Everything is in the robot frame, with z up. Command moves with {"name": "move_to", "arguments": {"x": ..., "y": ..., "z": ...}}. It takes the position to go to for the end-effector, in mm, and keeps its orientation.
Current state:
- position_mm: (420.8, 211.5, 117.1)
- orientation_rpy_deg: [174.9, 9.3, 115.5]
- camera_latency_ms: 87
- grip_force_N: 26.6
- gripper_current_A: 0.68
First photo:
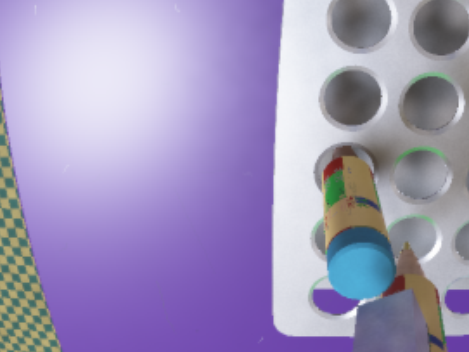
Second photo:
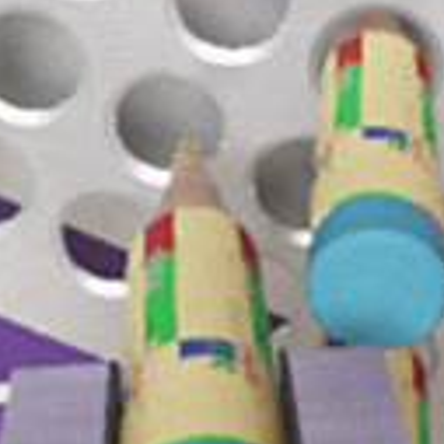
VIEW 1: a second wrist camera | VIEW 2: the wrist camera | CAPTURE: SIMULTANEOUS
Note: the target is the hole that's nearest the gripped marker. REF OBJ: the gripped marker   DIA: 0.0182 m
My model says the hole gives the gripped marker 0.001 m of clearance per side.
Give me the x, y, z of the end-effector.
(420.8, 211.5, 117.1)
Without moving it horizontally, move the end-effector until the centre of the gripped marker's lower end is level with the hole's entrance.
{"name": "move_to", "arguments": {"x": 420.8, "y": 211.5, "z": 108.9}}
